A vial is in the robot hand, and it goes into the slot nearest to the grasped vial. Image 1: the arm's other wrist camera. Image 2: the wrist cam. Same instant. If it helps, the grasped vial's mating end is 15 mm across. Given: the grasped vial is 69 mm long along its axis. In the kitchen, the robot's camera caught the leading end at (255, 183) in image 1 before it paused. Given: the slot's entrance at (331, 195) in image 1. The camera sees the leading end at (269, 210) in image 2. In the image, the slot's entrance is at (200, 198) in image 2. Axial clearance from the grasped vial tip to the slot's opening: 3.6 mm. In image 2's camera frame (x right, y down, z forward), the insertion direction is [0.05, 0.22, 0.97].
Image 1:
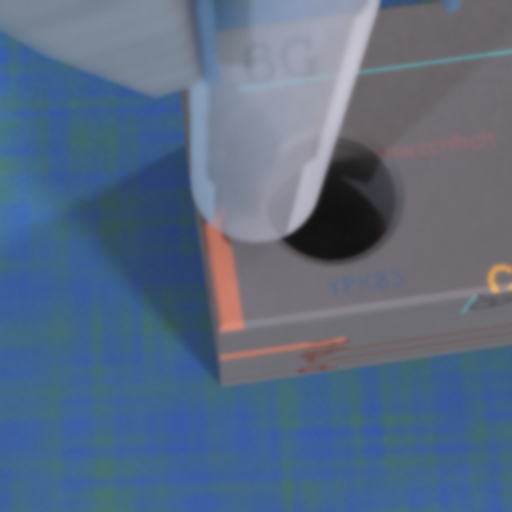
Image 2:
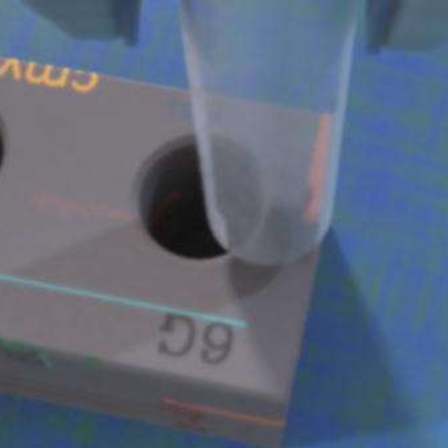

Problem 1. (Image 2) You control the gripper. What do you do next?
Tilt the vial's back end 2.0° to the near side, pivoting on its leading end. Move the vial 0.9 cm left and 0.4 cm to the far side. Then guide it straight in.
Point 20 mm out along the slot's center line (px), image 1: (347, 123)
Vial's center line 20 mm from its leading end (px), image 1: (265, 111)
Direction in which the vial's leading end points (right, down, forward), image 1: [-0.04, 0.15, 0.99]
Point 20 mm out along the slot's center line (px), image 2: (192, 123)
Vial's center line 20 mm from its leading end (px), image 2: (269, 129)
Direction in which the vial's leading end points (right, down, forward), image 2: [0.07, 0.26, 0.96]
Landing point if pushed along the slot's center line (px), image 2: (269, 221)
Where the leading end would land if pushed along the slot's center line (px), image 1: (254, 194)
